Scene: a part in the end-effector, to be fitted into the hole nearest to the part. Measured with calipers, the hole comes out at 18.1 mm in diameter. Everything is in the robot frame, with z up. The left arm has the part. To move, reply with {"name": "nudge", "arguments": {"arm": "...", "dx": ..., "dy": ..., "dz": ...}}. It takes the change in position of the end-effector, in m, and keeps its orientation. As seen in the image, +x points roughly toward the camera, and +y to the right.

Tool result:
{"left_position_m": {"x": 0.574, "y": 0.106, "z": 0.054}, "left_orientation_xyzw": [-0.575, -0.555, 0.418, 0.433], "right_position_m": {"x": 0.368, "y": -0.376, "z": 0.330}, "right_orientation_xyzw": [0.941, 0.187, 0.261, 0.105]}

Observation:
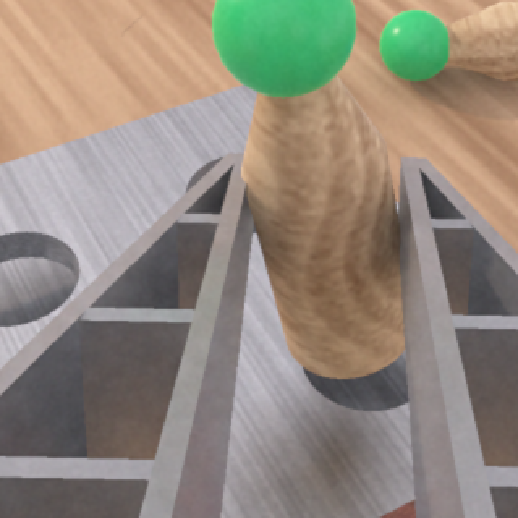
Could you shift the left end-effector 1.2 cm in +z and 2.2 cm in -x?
{"name": "nudge", "arguments": {"arm": "left", "dx": -0.022, "dy": 0.000, "dz": 0.012}}
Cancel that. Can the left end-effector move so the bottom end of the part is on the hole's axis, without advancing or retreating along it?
{"name": "nudge", "arguments": {"arm": "left", "dx": -0.005, "dy": 0.003, "dz": 0.000}}
